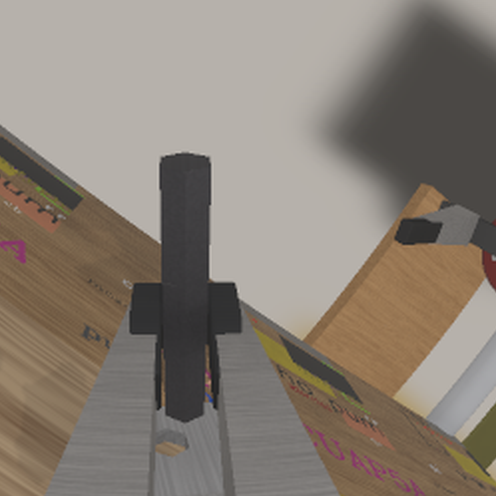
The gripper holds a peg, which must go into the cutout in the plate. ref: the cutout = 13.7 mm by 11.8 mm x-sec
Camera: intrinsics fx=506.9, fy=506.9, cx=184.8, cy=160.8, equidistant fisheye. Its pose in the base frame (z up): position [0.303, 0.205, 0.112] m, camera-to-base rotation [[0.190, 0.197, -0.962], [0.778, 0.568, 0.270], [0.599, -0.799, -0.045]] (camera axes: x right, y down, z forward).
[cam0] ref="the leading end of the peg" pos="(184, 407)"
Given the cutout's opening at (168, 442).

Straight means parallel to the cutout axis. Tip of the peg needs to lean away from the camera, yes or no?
No

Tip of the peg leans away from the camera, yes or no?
Yes

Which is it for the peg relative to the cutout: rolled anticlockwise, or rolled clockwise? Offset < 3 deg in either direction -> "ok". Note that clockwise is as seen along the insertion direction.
clockwise

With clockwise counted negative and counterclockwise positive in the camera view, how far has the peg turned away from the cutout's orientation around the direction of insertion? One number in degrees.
-10°

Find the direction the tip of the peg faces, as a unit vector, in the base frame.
[-0.14, 0.62, -0.77]

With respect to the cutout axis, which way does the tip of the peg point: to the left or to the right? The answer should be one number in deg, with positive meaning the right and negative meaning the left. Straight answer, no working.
2

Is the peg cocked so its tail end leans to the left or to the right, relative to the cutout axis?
left

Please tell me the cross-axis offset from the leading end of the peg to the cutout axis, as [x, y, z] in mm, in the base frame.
[-1.3, -3.3, -2.3]

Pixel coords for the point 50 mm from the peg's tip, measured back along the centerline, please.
(185, 265)

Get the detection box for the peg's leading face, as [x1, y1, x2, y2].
[165, 393, 204, 422]

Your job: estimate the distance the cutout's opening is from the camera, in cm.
16.4 cm

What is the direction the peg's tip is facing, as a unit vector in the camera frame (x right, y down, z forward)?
[0.00, 0.94, 0.33]

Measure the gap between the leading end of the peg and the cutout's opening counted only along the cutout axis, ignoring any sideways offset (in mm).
15.1 mm

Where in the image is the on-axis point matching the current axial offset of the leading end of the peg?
(170, 405)

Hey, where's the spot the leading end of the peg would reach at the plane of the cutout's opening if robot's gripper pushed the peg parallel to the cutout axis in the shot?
(182, 443)

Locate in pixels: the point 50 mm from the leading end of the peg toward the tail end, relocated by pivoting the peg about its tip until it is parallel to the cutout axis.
(193, 252)
